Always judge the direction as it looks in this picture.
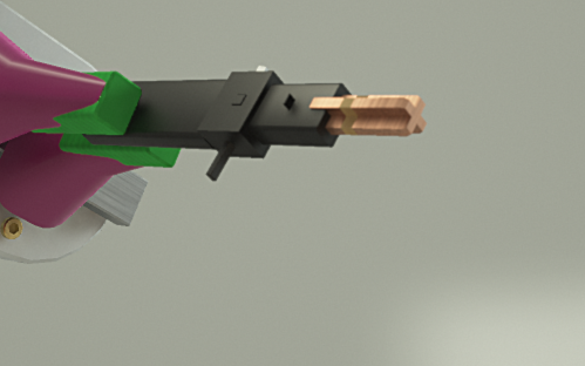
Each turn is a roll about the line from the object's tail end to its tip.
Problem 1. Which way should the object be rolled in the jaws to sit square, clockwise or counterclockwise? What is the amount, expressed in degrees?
counterclockwise, 10°
